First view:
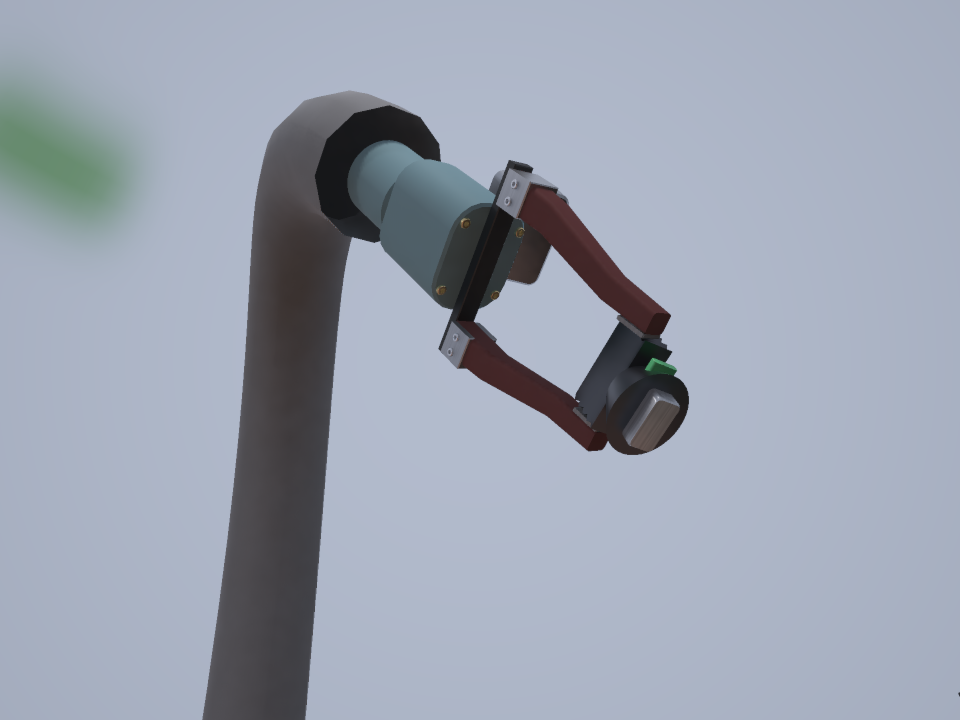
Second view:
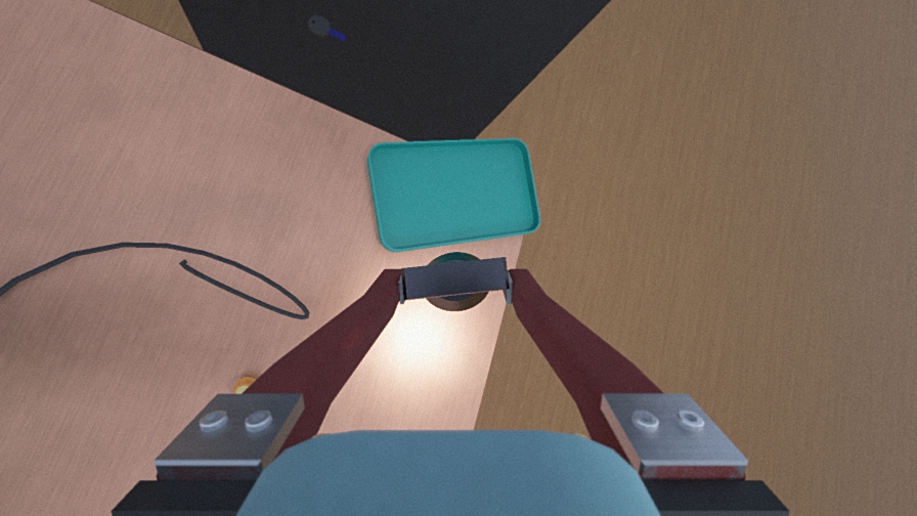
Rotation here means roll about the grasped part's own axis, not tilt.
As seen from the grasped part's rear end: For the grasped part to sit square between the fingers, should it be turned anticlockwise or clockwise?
Clockwise
